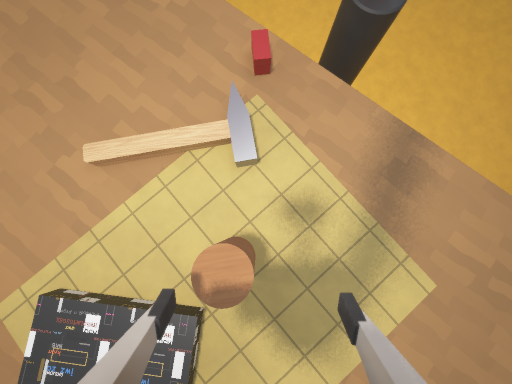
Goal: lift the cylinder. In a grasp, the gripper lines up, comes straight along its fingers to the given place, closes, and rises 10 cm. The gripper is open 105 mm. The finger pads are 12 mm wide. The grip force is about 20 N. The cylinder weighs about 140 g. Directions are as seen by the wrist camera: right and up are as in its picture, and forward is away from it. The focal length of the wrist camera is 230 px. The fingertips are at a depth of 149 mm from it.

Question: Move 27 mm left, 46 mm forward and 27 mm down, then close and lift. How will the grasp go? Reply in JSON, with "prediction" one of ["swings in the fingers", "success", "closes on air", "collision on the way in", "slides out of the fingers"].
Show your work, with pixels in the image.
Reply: Open fingertips: (163, 303) and (287, 306)
Their height above the table: 104 mm
Way in: clear.
The fingers overlap it by 8 mm from their tips.
They meet a corner or a slope.
That's too steep for friction to hold.
Answer: {"prediction": "slides out of the fingers"}

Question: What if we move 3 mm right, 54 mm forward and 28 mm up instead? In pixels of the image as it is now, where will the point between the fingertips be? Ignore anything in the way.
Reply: (260, 239)
